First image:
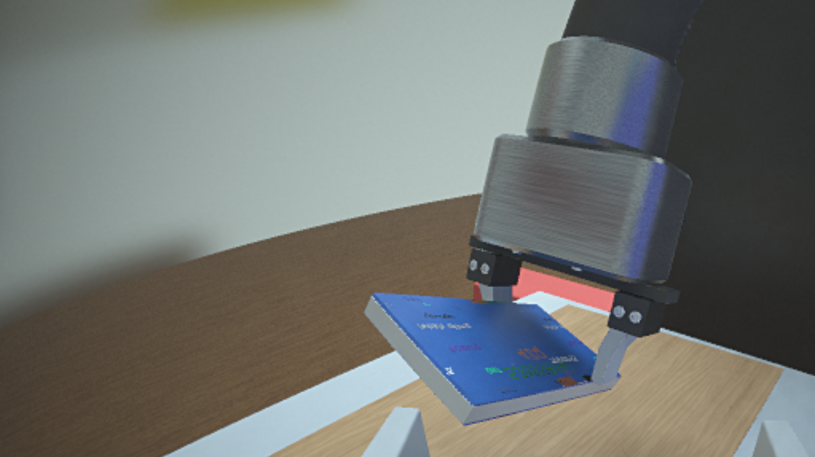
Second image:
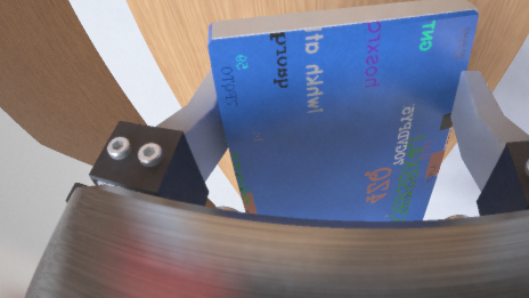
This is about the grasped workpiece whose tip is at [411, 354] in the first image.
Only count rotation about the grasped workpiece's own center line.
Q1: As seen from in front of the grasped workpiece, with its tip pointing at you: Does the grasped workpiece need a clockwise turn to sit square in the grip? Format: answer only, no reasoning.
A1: No

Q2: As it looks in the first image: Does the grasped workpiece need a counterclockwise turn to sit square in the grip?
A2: Yes

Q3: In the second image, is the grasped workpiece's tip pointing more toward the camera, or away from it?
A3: Away
